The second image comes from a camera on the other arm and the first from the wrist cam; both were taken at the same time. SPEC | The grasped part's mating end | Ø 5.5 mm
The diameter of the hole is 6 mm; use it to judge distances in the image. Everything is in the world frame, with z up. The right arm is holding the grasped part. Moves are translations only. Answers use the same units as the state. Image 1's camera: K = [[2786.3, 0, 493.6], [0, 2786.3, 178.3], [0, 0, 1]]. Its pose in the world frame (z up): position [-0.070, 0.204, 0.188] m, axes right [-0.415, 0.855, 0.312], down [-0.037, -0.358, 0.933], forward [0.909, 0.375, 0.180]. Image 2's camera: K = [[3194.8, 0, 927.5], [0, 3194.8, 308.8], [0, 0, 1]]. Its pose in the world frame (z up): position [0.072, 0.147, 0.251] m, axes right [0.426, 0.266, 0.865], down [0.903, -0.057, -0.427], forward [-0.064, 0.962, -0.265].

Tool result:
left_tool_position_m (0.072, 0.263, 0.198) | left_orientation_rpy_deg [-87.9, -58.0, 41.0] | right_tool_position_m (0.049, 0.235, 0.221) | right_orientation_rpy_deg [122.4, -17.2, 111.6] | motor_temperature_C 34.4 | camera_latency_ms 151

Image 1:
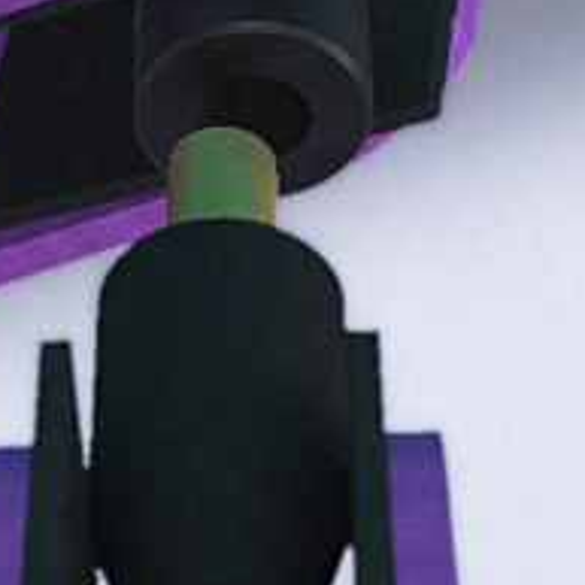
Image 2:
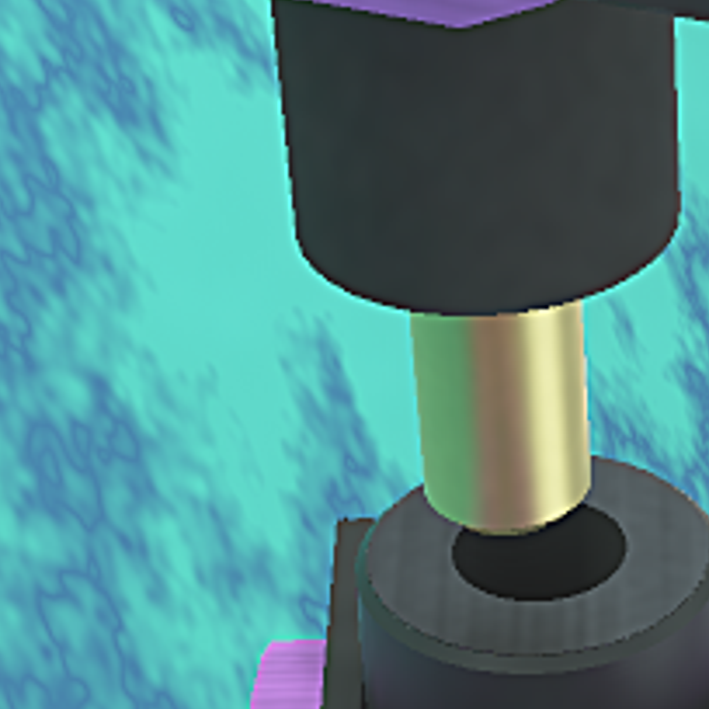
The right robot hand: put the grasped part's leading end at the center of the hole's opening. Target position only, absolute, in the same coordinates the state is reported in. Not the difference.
(0.051, 0.238, 0.220)
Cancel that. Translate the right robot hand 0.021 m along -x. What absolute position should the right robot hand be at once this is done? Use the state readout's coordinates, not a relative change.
(0.028, 0.235, 0.221)
